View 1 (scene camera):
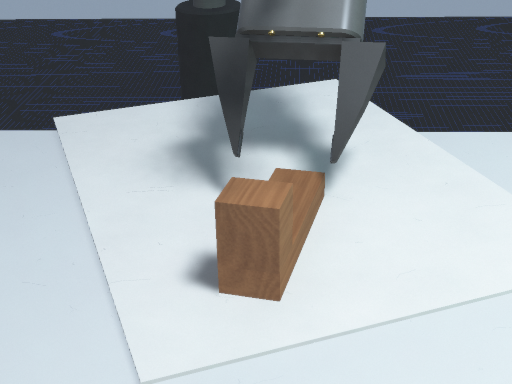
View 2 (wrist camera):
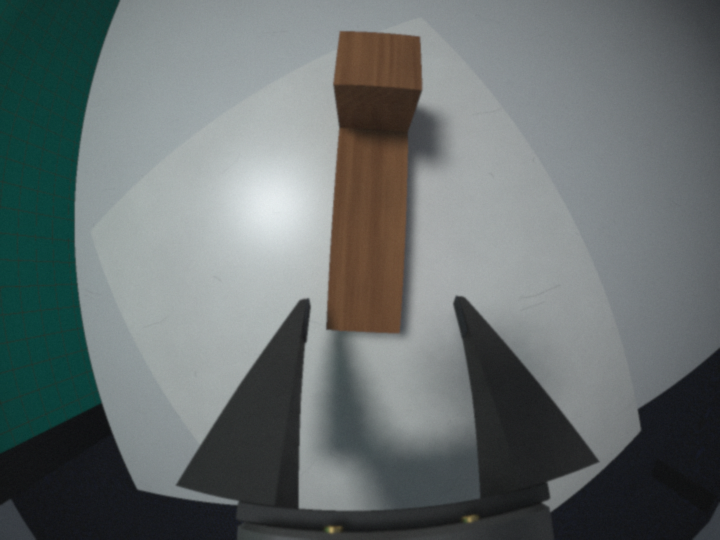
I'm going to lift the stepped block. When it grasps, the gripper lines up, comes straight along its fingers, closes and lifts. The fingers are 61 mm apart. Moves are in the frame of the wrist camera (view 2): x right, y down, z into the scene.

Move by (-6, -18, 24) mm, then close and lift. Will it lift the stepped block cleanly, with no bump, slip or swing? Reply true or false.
true
